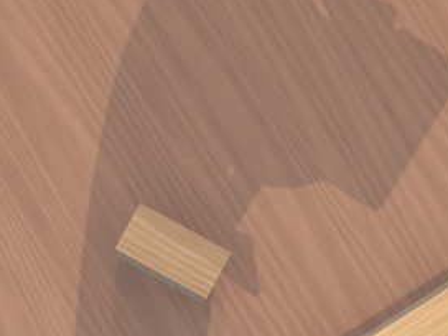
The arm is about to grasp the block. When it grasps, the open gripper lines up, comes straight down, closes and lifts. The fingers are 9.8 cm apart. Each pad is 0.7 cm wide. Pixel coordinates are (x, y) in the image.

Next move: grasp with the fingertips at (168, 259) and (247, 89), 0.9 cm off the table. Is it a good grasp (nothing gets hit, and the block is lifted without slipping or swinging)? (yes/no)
no
